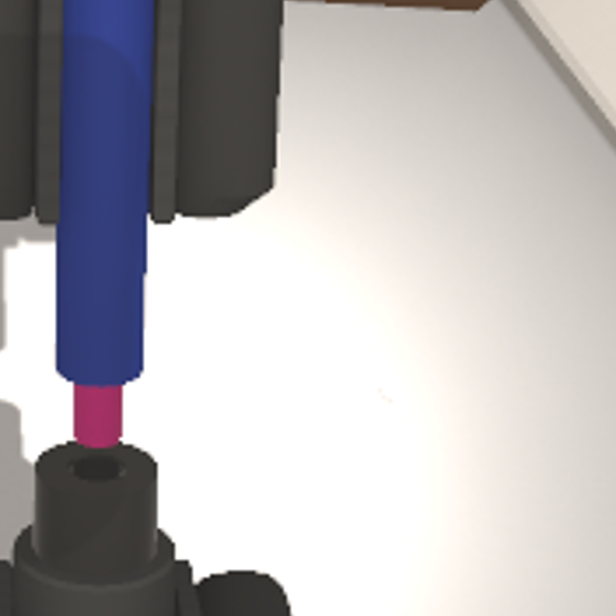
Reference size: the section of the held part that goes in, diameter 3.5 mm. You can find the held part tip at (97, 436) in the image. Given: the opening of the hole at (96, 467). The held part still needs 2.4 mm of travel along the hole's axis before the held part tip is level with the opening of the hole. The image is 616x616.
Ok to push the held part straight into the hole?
Yes. It's lined up and straight, so slide it straight in.
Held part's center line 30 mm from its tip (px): (106, 34)
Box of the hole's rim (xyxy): [70, 454, 123, 479]
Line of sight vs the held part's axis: 63 degrees
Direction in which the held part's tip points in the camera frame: [0.00, 0.93, 0.37]
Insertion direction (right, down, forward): [0.00, 0.93, 0.37]
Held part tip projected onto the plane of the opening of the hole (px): (96, 467)
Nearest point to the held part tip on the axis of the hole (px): (97, 436)
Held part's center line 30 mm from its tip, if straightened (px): (106, 34)
